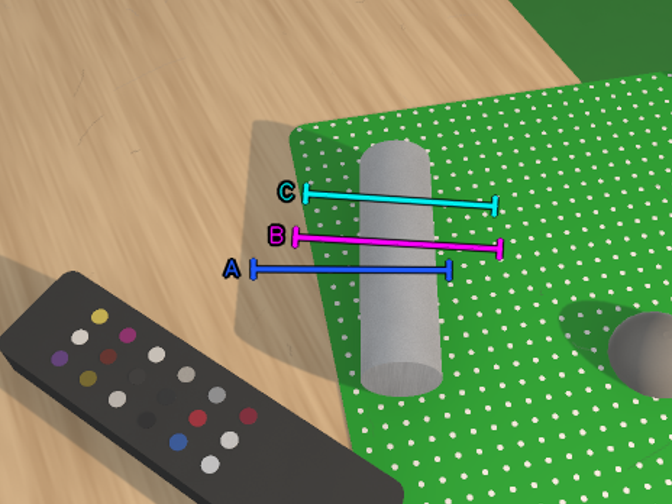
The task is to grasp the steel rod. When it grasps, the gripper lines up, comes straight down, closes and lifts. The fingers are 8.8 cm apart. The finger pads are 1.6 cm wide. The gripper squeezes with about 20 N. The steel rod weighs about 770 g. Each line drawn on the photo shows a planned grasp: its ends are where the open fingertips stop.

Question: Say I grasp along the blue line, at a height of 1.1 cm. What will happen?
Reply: It's held firmly, and lifts cleanly.
